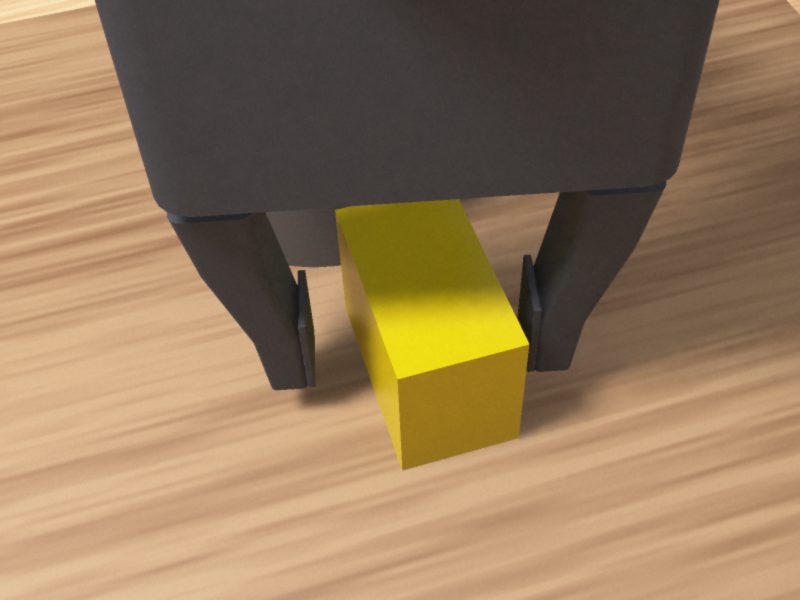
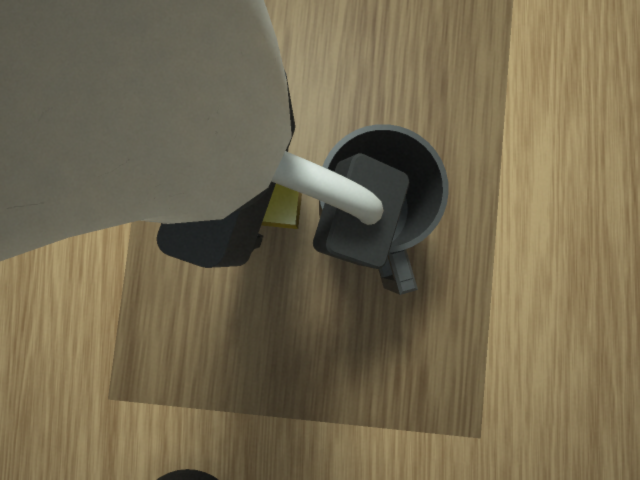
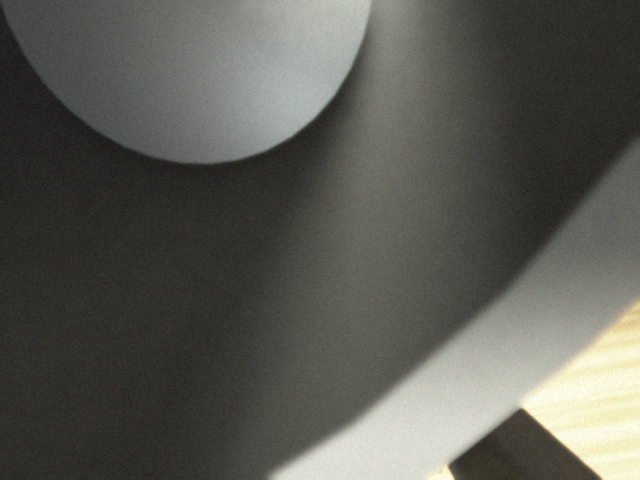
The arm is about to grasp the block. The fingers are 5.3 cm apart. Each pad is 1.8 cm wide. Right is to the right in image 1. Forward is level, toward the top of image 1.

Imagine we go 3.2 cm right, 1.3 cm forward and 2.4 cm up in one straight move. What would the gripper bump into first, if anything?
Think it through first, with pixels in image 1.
Path of the gripper's tip: (418, 352) to (548, 247)
Height above the table: 1.2 cm to 3.7 cm
After 1.5 cm, a finger hits the block at (350, 249).
Answer: The block
